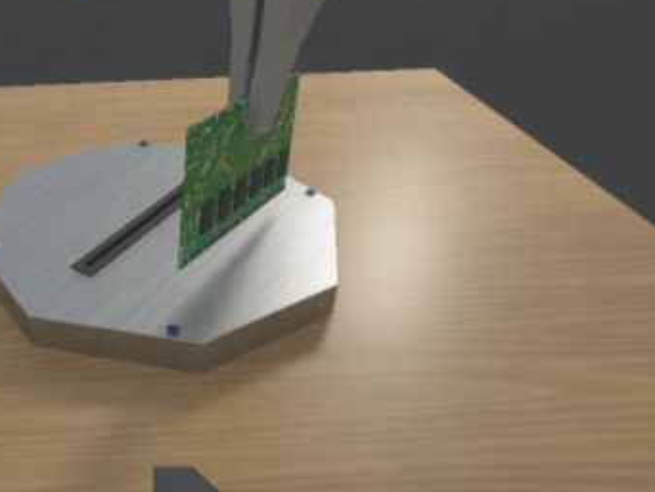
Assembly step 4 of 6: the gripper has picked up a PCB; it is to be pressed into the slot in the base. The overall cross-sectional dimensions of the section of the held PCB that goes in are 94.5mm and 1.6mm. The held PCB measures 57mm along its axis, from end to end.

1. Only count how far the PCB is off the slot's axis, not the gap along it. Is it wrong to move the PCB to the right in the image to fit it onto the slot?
Yes
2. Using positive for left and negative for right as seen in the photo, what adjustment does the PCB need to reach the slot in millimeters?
+39 mm
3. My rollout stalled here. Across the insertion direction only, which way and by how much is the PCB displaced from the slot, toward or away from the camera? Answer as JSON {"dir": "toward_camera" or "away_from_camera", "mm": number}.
{"dir": "toward_camera", "mm": 20}
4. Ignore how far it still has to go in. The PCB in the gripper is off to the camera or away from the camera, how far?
To the camera, 20 mm.
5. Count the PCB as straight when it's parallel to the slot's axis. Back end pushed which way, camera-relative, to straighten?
Toward the camera.
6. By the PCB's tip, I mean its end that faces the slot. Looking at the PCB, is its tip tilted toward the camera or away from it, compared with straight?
toward
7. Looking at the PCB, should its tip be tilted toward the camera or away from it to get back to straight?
away
